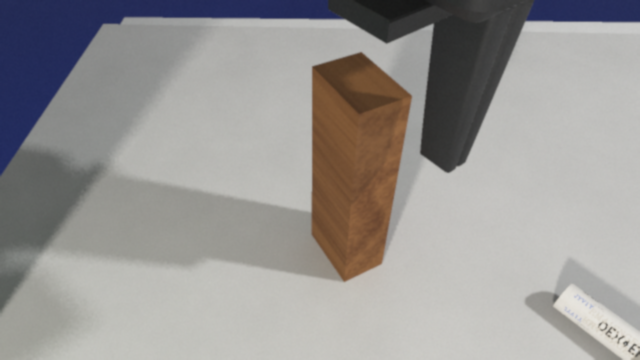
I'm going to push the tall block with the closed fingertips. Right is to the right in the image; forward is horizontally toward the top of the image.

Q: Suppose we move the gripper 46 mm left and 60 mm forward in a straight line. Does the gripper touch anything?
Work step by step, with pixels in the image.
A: Path of the gripper's tip: (442, 159) to (328, 75)
Height above the table: 100 mm to 100 mm
After 15 mm, a finger hits the tall block at (406, 96).
Answer: Yes
